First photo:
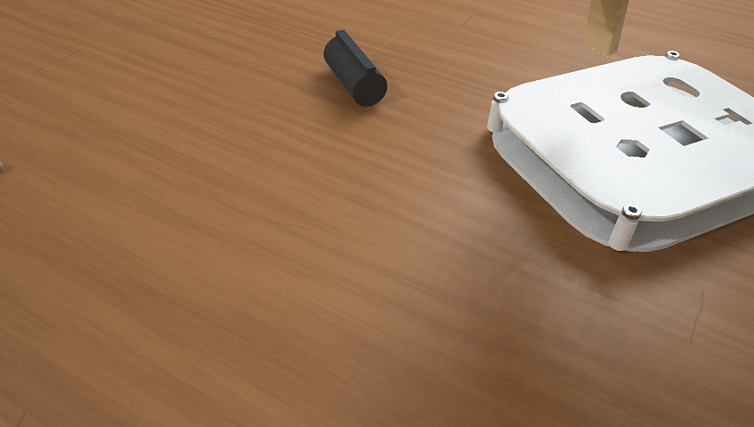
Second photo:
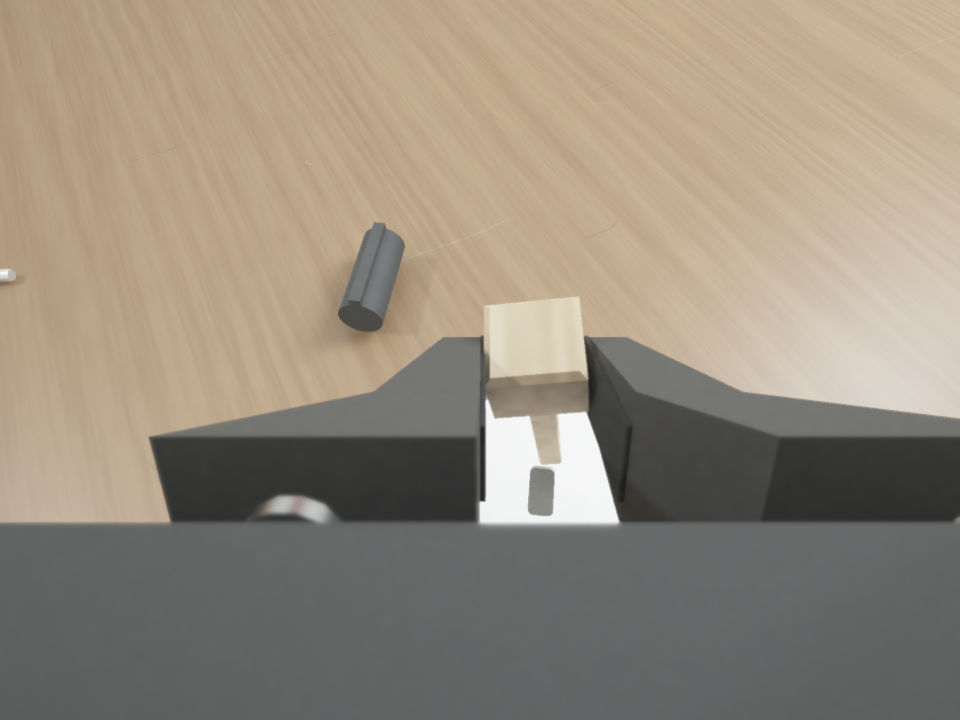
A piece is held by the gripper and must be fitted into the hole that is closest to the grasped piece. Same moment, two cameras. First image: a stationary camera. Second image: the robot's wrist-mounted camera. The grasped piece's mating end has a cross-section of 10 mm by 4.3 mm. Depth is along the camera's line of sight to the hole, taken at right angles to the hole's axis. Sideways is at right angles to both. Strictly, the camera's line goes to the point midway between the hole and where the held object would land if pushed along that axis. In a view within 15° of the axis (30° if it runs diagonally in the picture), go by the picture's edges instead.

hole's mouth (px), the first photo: [587, 112]
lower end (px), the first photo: [599, 48]
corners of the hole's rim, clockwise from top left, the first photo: [568, 105], [582, 101], [606, 120], [592, 124]
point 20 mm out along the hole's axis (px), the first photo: [605, 54]
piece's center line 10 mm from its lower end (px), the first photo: [606, 17]
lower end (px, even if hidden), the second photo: [549, 441]
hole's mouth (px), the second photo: [541, 490]
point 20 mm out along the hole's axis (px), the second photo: [547, 456]
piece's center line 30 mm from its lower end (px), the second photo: [536, 361]
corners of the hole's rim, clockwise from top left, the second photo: [530, 464], [555, 467], [553, 517], [526, 514]
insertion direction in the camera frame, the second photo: [0.03, 0.51, 0.86]
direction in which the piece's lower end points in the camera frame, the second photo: [0.16, 0.51, 0.84]
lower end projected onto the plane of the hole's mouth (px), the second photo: [543, 477]
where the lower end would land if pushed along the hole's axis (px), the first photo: [581, 107]
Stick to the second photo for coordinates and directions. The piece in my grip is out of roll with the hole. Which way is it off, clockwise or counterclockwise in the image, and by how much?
Counterclockwise, by 6°.
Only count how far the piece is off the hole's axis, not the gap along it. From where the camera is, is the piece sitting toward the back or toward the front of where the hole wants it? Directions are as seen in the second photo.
back
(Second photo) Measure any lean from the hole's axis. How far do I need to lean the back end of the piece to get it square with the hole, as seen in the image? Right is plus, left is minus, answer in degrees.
8°
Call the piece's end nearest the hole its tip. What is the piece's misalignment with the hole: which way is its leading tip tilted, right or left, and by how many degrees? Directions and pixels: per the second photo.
Right, 8 degrees
